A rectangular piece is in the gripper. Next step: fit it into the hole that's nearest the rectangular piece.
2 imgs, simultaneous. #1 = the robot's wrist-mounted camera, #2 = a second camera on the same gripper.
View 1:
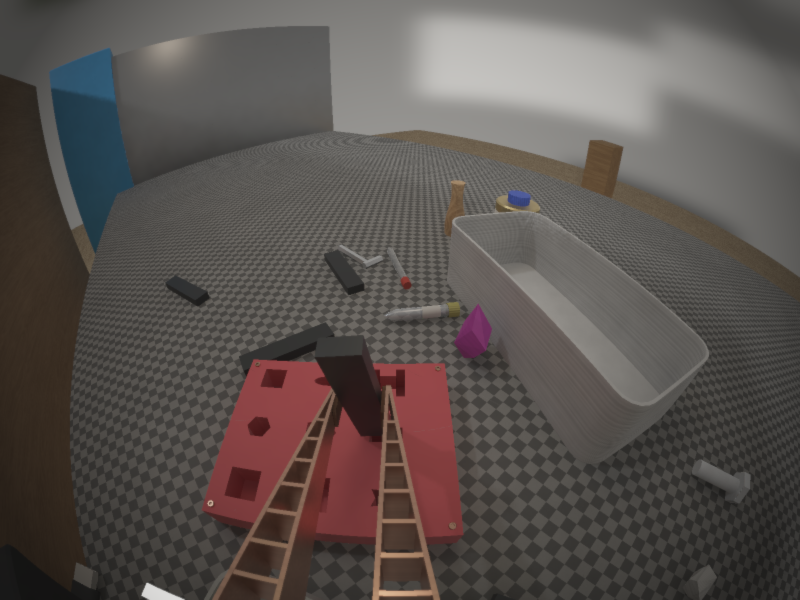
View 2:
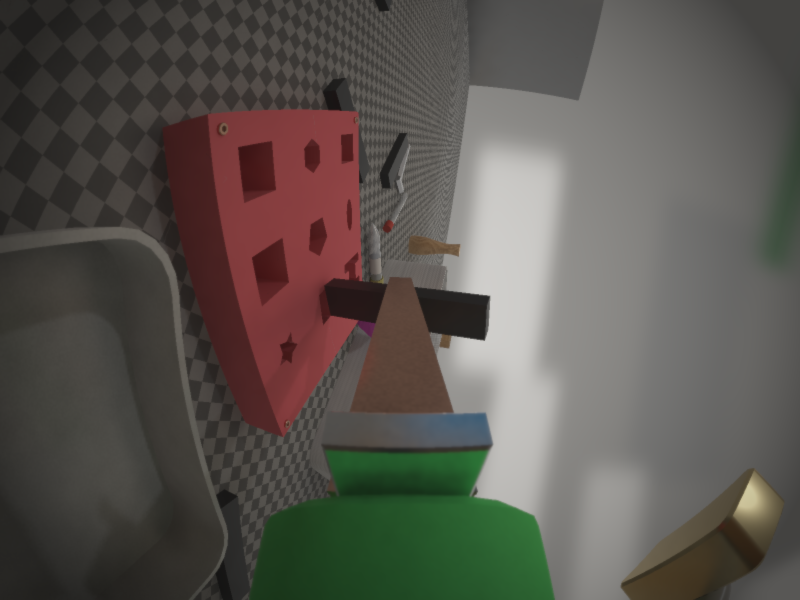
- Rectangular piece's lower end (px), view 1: [376, 428]
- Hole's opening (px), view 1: [386, 434]
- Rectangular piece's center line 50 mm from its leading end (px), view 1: [358, 390]
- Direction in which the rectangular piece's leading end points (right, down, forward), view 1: [0.11, 0.69, 0.71]
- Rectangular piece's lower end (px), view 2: [332, 296]
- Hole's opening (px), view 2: [325, 305]
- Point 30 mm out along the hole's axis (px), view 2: [374, 314]
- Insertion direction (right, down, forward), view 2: [-0.97, -0.14, 0.21]
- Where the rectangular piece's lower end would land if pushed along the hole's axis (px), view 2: [325, 295]
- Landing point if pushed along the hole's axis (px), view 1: [376, 432]

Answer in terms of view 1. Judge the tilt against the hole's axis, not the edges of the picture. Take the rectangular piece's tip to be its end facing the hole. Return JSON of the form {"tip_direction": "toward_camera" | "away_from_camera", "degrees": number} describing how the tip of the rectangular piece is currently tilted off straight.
{"tip_direction": "away_from_camera", "degrees": 8}

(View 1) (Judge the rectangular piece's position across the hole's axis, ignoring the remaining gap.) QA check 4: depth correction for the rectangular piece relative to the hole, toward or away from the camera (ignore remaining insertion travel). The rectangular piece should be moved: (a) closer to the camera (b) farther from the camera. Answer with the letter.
a

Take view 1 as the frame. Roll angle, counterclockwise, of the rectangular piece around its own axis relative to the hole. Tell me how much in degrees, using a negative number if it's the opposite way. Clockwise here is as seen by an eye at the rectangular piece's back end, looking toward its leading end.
0

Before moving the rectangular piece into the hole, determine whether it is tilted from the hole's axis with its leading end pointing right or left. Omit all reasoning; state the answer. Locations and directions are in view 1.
Right

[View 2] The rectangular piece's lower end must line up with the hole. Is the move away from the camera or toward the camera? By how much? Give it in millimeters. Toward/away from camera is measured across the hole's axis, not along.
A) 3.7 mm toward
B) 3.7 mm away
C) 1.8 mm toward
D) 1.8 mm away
D
